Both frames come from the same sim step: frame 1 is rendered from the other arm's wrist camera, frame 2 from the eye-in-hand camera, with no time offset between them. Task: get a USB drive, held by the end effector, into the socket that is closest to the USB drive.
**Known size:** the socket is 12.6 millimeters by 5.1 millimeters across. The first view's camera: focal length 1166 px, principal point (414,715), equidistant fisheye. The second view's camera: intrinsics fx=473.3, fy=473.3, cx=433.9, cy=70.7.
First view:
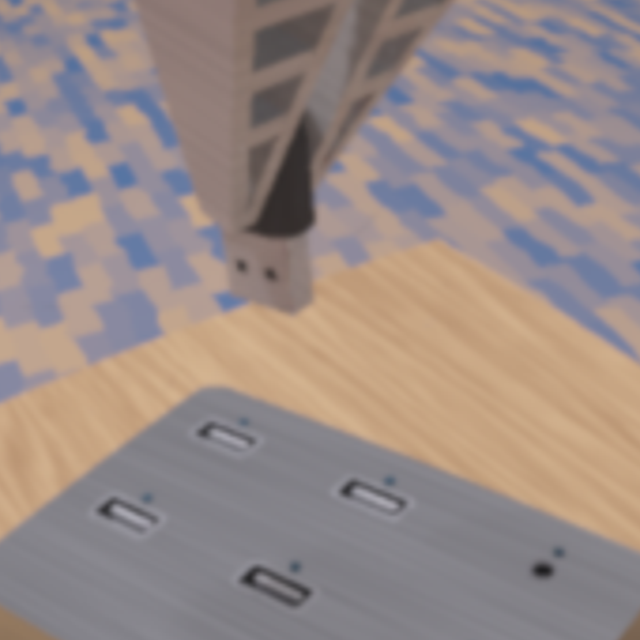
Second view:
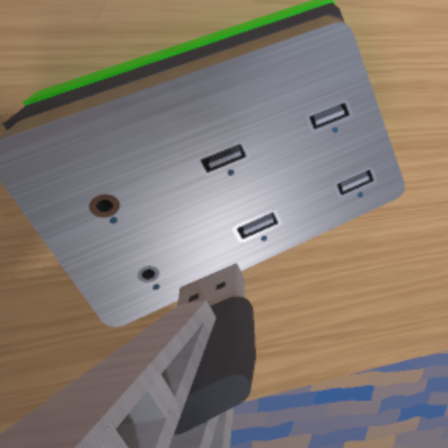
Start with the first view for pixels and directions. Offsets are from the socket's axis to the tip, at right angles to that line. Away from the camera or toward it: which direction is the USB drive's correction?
Toward the camera.
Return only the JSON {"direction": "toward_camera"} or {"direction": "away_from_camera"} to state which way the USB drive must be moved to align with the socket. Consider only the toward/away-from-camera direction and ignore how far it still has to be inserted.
{"direction": "toward_camera"}
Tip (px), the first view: (271,299)
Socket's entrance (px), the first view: (275,586)
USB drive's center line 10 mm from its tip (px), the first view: (264,235)
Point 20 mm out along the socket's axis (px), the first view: (262,491)
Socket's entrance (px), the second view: (223,158)
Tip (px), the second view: (212,281)
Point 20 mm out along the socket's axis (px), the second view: (220,189)
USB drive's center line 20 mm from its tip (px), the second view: (208,354)
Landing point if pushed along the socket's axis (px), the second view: (223,172)
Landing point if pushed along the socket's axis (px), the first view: (302,575)
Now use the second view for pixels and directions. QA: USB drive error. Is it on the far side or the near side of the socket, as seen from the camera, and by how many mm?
Far side, 5.0 mm
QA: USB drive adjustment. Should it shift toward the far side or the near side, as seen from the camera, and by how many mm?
Near side, 5.0 mm
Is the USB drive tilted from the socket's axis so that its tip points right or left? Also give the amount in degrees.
Left, 1°
